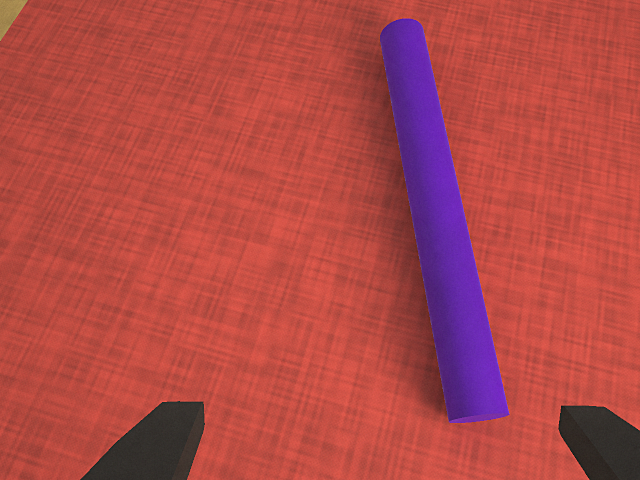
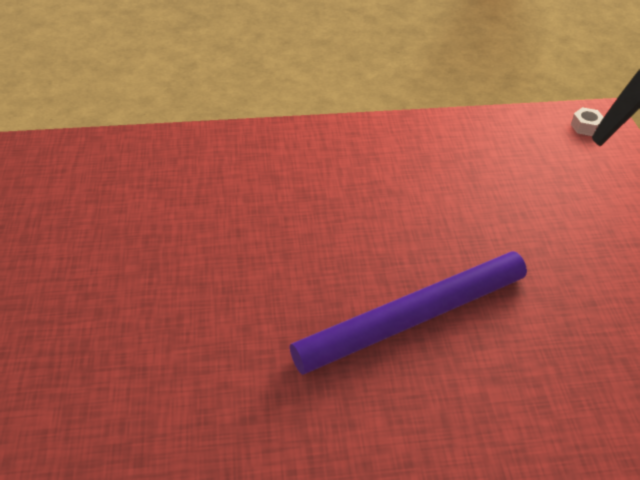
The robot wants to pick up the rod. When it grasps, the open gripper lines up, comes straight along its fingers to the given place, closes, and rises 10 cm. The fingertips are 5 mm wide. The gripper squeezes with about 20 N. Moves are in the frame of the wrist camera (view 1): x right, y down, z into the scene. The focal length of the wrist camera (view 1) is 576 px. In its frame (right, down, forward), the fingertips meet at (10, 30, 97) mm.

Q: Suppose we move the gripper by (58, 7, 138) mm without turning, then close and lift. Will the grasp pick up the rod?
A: Yes.

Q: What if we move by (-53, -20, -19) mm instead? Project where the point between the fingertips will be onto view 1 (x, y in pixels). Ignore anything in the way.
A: (10, 312)

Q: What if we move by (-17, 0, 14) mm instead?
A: (285, 392)
